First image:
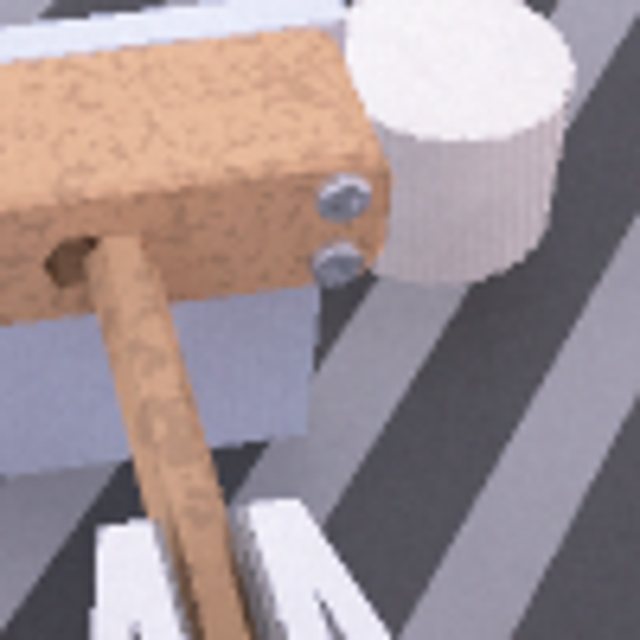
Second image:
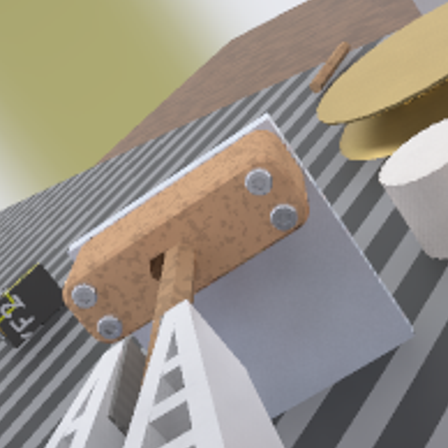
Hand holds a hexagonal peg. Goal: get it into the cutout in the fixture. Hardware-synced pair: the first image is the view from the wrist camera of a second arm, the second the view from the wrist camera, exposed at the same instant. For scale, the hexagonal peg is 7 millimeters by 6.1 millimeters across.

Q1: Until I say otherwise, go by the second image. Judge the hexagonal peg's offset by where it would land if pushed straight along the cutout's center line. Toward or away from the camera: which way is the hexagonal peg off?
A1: Toward the camera
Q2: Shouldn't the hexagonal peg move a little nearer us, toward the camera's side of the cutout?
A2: No
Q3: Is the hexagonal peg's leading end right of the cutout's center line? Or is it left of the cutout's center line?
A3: Right
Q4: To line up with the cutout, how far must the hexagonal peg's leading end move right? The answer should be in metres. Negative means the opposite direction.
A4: -0.0028
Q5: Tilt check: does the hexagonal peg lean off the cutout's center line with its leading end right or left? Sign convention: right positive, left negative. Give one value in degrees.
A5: -1
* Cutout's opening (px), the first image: (78, 262)
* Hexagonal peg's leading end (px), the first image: (119, 258)
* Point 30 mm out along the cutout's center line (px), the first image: (141, 492)
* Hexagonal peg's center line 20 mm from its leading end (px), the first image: (159, 411)
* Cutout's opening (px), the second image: (165, 268)
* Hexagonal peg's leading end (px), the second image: (181, 258)
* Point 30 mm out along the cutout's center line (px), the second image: (151, 338)
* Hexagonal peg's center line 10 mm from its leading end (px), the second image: (178, 280)
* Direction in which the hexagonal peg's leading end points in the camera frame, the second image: [0.03, -0.41, 0.91]
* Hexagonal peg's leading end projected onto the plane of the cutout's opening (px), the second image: (181, 258)
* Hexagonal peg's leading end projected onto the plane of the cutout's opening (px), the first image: (118, 256)
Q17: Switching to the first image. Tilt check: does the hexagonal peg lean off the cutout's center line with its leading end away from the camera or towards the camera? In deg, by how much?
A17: 1° towards
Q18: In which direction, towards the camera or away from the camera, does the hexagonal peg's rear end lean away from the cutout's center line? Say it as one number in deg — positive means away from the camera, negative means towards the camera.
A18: 1
